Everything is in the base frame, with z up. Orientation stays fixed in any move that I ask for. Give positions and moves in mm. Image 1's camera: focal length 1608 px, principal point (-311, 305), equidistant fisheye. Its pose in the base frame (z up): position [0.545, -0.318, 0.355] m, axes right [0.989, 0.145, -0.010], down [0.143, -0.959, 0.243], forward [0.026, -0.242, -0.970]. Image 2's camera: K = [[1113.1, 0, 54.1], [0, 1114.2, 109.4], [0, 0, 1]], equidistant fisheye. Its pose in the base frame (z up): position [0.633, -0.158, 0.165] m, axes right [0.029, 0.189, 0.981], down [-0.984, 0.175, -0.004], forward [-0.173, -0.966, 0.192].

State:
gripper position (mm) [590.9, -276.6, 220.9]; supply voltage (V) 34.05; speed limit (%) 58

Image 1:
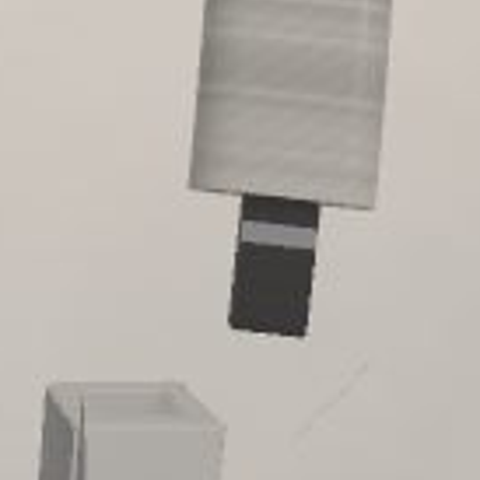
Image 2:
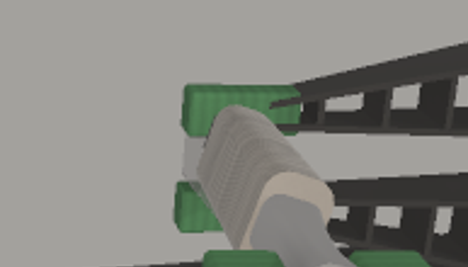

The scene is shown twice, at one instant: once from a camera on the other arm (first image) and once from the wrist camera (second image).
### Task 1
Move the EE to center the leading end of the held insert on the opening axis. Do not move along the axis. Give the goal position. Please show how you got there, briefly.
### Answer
Now at [590.9, -276.6, 220.9]
Move by [-13.2, -1.9, 8.2]
x: 590.9 - 13.2 = 577.7
y: -276.6 - 1.9 = -278.5
z: 220.9 + 8.2 = 229.1
Answer: [577.7, -278.5, 229.1]
